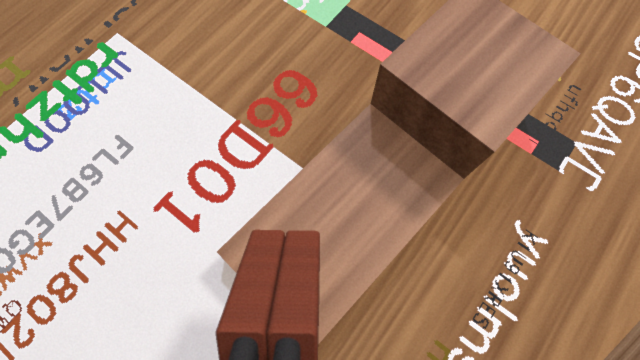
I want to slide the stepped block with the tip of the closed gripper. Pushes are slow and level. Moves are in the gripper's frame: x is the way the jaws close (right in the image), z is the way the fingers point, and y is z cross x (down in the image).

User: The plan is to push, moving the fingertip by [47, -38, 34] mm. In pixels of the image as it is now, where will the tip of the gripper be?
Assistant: [436, 108]

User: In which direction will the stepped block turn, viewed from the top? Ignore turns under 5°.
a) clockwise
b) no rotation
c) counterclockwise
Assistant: b

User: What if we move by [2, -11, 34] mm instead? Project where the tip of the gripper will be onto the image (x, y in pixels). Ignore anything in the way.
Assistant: [299, 182]

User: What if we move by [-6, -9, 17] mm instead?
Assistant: [273, 211]
